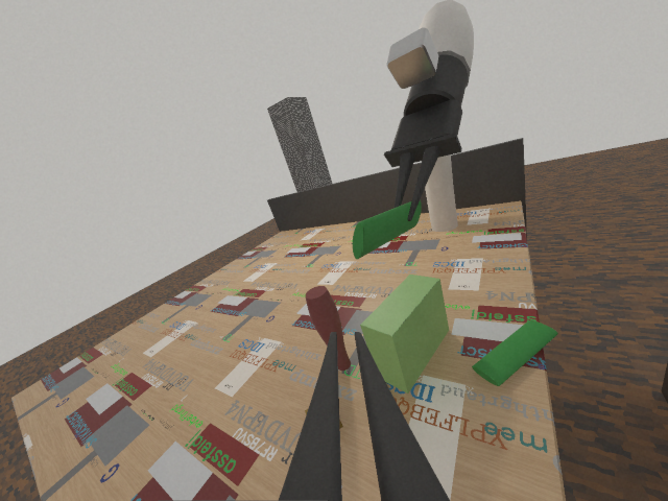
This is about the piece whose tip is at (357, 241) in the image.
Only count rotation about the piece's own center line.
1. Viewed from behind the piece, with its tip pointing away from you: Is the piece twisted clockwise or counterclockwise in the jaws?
counterclockwise

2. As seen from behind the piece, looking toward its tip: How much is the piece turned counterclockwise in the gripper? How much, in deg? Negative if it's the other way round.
19

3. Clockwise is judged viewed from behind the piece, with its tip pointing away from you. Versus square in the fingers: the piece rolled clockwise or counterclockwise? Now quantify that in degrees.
19° counterclockwise
